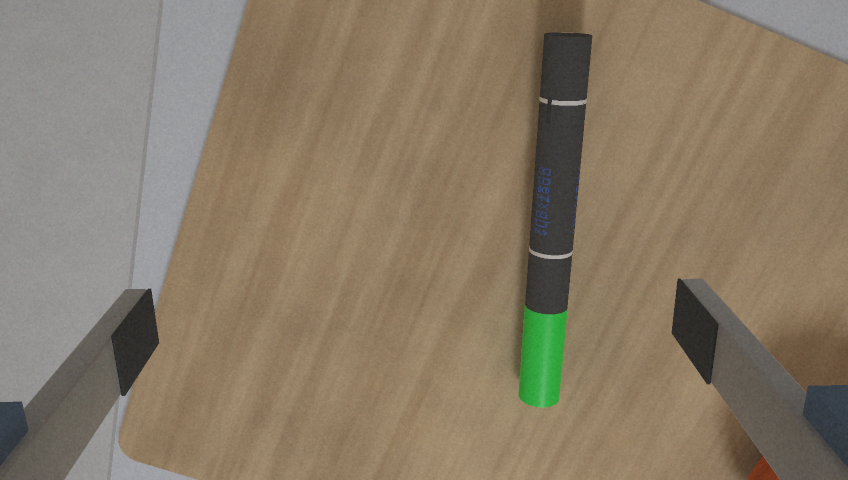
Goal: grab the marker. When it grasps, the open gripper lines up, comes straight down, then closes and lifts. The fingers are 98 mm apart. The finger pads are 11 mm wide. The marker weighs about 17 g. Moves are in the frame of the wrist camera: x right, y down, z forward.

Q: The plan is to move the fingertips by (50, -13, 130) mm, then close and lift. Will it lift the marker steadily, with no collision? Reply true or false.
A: false

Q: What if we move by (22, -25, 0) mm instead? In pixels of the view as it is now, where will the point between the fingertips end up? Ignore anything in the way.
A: (530, 178)

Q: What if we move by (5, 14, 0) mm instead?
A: (443, 385)

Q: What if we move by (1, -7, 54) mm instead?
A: (421, 263)

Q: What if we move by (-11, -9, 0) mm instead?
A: (358, 263)
